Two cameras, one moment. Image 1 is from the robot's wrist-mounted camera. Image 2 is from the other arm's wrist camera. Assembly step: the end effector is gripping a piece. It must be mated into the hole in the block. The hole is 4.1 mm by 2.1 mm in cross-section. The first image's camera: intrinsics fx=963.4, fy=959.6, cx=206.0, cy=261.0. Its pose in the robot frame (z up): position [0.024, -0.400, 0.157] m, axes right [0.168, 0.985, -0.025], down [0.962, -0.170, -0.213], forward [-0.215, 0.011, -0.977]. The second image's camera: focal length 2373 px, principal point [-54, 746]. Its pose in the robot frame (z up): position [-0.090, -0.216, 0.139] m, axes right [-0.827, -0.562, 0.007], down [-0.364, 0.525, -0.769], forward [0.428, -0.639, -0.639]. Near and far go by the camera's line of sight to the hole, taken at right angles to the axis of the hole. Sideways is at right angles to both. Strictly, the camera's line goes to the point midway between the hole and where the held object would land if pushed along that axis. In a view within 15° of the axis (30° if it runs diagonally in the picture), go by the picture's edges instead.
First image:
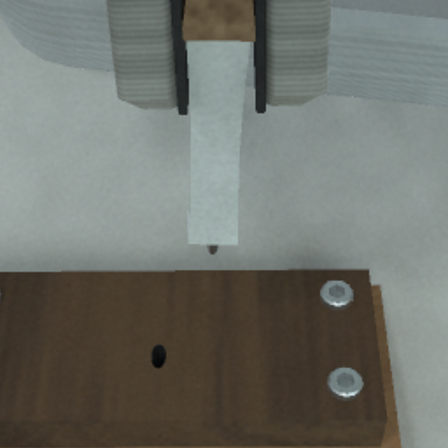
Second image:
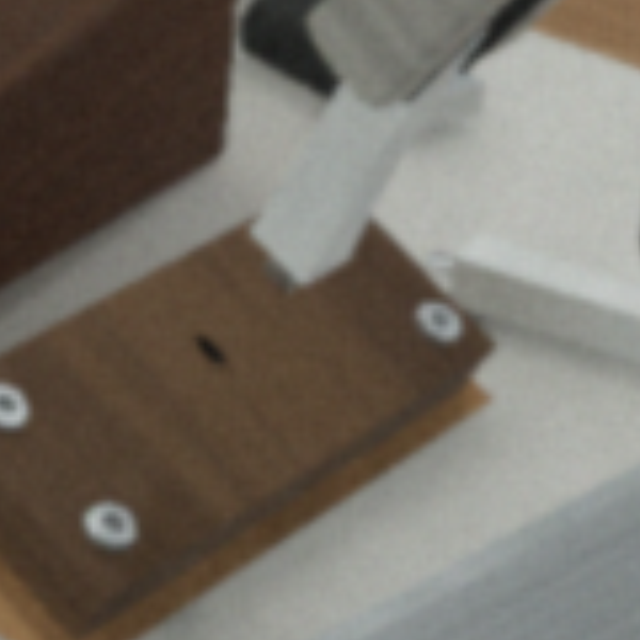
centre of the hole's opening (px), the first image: [158, 356]
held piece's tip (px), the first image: [212, 244]
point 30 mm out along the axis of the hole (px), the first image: [143, 222]
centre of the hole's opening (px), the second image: [210, 350]
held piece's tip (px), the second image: [277, 279]
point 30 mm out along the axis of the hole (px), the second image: [347, 147]
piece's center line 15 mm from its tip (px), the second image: [345, 166]
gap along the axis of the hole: 20 mm
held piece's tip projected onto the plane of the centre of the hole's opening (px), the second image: [187, 412]
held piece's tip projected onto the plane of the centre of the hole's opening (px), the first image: [215, 331]

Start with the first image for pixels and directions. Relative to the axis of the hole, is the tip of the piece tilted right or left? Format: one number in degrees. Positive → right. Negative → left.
-1.8

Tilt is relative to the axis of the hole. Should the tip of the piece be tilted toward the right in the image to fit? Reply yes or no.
yes

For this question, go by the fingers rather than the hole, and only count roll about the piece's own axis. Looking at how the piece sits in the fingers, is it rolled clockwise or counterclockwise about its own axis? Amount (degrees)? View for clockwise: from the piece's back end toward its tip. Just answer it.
0.1° clockwise

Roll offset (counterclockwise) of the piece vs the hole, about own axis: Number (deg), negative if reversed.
0.0

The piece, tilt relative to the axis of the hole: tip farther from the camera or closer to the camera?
farther

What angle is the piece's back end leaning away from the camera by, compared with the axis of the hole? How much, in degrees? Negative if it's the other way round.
-2.2

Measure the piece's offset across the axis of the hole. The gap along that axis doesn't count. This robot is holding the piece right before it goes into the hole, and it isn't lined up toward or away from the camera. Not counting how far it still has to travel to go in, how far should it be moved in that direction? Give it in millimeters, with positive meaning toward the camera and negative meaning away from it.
+4 mm

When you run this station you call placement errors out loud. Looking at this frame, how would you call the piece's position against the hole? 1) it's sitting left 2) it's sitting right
2

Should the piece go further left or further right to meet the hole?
left

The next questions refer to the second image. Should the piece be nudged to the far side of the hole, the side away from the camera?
Yes

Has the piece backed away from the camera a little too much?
No
